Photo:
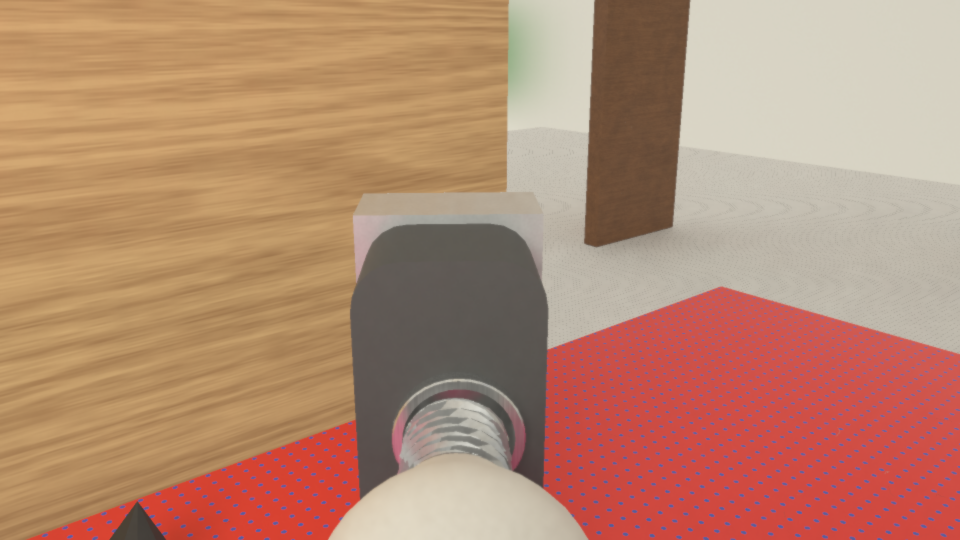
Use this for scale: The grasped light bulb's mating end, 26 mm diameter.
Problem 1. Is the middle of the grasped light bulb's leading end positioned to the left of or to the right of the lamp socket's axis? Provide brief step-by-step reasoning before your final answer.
Leading end at (455, 443), lamp socket at (458, 440)
Gap along the axis ≈ 1.4 mm
Pushed straight in, it lands at (454, 440)
Its miss has a component of 3.9 px to the left
Scale that way ≈ 4.13 px/mm
Offset = 3.9 / 4.13 = 0.9 mm
So: Left
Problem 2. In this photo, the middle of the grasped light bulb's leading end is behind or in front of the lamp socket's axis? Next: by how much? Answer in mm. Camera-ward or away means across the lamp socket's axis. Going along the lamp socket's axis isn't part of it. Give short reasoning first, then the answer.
Leading end at (455, 443), lamp socket at (458, 440)
Gap along the axis ≈ 1.4 mm
Pushed straight in, it lands at (454, 440)
Its miss has a component of 0.1 px toward the viewer
Scale that way ≈ 3.66 px/mm
Offset = 0.1 / 3.66 = 0.0 mm
So: 0.0 mm
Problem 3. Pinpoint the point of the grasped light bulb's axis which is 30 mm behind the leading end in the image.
(456, 519)
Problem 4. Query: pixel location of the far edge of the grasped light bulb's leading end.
(456, 486)
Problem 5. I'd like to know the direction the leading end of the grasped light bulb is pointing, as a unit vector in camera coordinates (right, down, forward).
[-0.03, -0.30, 0.95]
